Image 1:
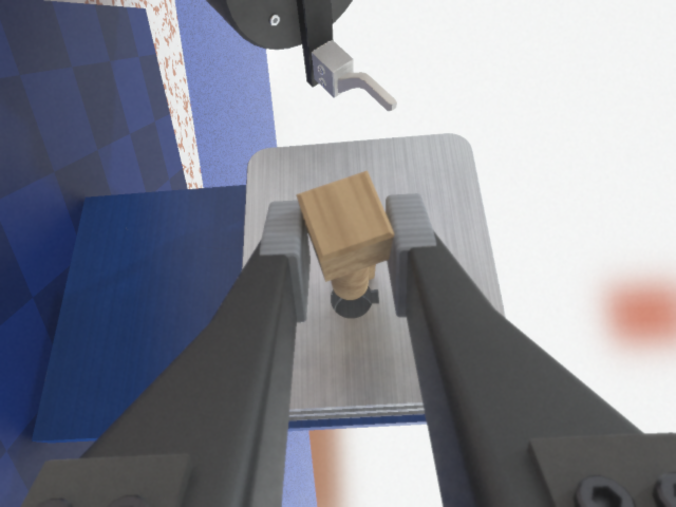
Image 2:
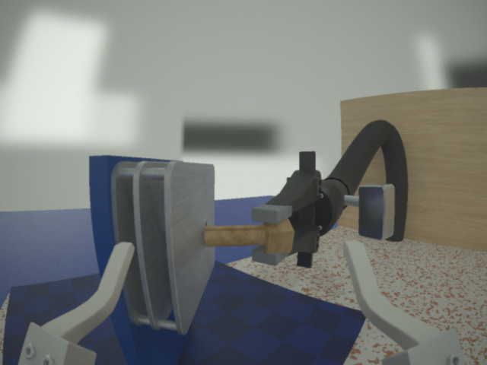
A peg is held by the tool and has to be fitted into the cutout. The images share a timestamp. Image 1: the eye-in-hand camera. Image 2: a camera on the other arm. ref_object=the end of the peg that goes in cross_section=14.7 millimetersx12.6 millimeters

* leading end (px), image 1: [349, 281]
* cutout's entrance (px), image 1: [351, 298]
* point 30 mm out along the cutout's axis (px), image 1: [345, 262]
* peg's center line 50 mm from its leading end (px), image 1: [345, 227]
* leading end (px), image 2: [205, 237]
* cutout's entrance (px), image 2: [206, 234]
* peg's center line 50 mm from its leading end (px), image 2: [278, 235]
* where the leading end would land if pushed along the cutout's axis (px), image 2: [204, 237]
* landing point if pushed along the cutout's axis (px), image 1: [350, 282]
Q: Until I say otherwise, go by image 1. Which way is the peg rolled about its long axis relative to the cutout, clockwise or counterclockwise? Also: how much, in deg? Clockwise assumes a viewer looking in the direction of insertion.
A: counterclockwise, 17°
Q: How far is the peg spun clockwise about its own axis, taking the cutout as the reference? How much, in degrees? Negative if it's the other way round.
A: -17
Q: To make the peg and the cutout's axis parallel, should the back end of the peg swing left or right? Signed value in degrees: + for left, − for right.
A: 1
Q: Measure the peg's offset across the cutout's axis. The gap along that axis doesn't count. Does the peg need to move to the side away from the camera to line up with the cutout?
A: No
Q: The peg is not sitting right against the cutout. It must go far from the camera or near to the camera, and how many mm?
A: Near to the camera, by 5.6 mm.
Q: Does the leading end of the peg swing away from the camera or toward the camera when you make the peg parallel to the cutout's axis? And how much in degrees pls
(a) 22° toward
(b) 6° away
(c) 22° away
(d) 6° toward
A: d
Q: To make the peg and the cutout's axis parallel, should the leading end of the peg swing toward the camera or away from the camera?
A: toward
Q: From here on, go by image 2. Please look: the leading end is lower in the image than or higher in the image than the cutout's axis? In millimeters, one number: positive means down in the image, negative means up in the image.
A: 2.0
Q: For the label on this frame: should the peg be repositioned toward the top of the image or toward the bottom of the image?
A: Top
